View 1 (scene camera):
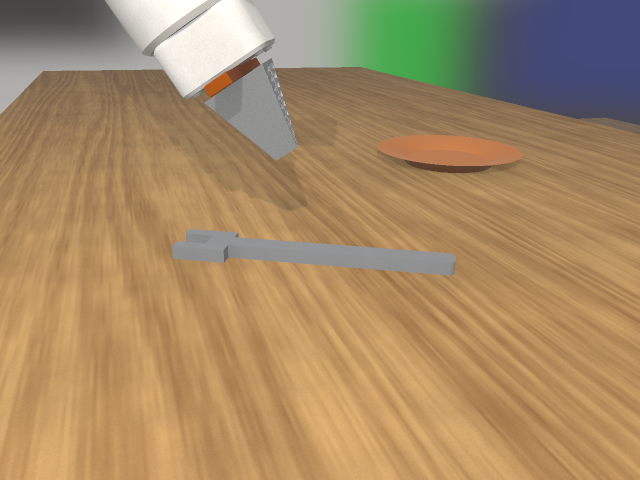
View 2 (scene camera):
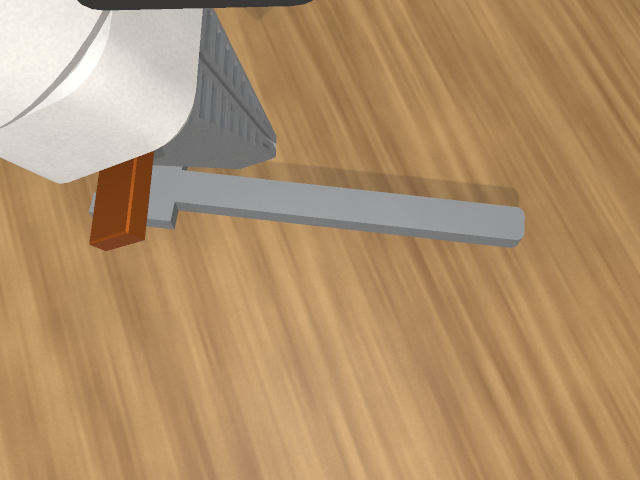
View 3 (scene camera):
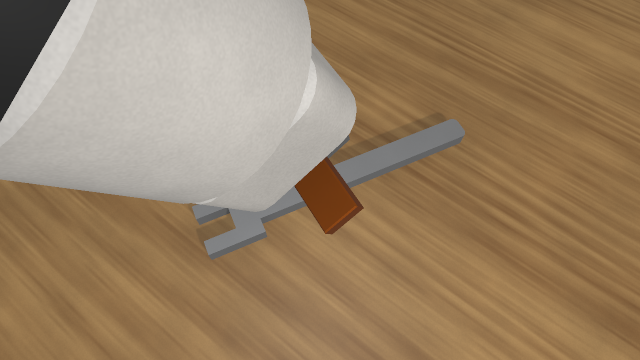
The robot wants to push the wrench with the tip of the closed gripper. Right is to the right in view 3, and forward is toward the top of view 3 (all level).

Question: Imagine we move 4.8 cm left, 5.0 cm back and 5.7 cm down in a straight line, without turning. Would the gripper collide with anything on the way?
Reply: No.
